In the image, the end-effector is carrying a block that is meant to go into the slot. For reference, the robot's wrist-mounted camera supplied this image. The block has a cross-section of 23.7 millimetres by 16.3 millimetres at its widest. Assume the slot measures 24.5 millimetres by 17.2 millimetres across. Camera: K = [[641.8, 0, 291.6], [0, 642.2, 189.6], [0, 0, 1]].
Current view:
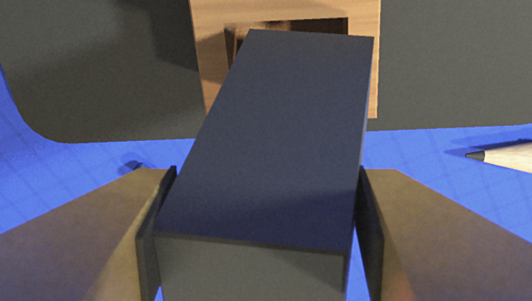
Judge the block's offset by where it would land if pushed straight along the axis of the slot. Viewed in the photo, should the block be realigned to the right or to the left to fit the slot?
Left
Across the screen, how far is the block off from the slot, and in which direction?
4.6 mm to the right
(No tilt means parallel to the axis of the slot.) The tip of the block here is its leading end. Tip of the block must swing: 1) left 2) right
1
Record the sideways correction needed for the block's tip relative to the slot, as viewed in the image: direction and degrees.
Left, 9°
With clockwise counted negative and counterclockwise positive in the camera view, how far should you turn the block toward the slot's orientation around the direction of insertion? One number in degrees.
+3°
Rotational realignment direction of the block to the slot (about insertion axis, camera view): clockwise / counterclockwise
counterclockwise
